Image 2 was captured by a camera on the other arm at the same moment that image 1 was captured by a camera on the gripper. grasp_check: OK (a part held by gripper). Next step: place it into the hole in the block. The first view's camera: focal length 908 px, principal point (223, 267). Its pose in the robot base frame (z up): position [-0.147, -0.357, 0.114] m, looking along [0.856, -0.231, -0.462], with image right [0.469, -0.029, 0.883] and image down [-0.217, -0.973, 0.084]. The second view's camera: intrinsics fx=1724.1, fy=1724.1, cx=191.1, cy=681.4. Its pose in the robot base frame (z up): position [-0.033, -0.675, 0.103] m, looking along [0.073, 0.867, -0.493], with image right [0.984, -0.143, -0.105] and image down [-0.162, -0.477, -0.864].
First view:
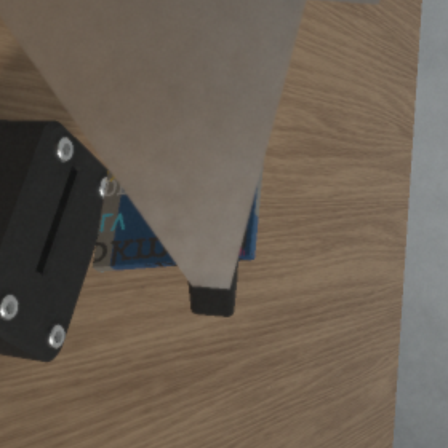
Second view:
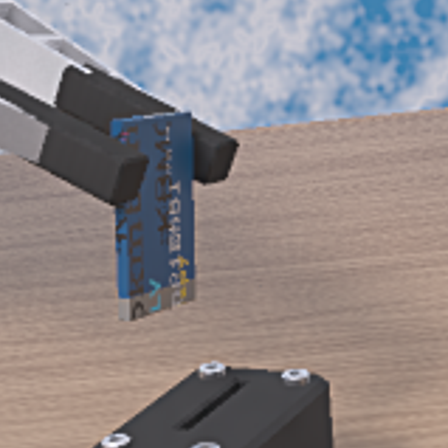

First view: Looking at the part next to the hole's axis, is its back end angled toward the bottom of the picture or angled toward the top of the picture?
up

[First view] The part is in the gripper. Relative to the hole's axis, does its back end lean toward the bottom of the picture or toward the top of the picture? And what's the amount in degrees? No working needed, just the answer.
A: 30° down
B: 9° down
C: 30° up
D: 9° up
D

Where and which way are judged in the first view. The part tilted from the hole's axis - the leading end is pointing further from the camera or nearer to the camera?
nearer

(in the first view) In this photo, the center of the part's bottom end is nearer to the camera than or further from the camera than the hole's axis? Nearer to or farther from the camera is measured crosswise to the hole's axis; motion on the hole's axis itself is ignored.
nearer

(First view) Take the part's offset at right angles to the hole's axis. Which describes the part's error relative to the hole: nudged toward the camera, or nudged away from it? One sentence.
It's nudged toward the camera.

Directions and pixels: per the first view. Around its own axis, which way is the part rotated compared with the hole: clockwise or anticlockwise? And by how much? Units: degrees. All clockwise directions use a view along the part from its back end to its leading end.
anticlockwise, 1°

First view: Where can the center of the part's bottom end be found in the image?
(103, 212)

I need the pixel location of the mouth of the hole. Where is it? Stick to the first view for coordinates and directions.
(59, 219)

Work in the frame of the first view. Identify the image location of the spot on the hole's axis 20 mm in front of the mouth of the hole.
(140, 225)

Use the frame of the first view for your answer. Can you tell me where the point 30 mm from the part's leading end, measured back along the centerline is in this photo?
(248, 197)

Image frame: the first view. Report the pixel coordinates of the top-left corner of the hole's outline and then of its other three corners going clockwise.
(74, 165), (80, 171), (44, 274), (37, 270)

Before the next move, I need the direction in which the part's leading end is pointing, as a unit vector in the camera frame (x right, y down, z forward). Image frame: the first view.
[-0.91, 0.07, 0.40]

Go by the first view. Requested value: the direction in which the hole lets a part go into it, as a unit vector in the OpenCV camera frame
[-0.88, -0.08, 0.46]

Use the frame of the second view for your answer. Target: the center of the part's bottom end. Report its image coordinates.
(158, 310)

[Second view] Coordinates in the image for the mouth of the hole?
(213, 402)

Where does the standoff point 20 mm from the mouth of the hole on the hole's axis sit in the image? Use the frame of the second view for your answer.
(201, 291)

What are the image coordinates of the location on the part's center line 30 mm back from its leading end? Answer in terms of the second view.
(153, 128)

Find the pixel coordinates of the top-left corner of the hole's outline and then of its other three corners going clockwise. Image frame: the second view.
(175, 427), (238, 377), (250, 378), (187, 428)

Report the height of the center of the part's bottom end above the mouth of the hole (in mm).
16.7 mm

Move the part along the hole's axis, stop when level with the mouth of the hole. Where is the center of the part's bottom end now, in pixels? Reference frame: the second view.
(169, 401)

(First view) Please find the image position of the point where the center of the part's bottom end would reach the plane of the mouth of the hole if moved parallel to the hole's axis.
(35, 207)
